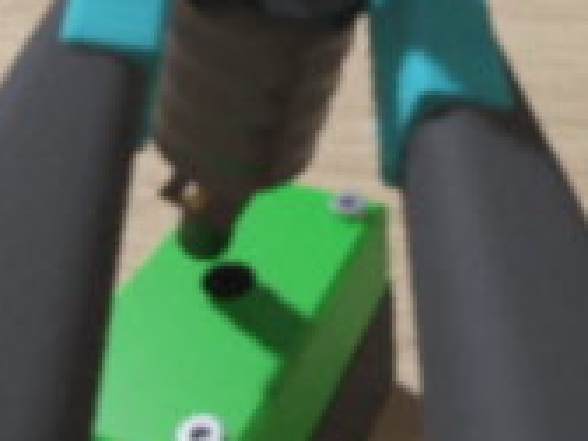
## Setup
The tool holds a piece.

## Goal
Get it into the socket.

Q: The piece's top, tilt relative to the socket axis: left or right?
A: right
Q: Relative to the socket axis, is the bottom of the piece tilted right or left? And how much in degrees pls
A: left, 13°
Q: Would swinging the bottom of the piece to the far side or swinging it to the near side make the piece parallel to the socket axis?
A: near side
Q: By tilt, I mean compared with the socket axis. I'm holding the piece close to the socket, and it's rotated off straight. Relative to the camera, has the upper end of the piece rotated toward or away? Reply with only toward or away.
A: toward
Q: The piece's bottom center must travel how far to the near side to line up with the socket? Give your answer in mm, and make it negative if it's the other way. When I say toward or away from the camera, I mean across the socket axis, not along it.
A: 2
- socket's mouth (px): [228, 280]
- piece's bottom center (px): [203, 238]
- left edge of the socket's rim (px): [199, 284]
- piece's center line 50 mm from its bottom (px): [258, 24]
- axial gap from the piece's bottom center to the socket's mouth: 7 mm
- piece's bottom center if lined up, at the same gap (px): [223, 244]
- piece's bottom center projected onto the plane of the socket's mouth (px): [208, 273]
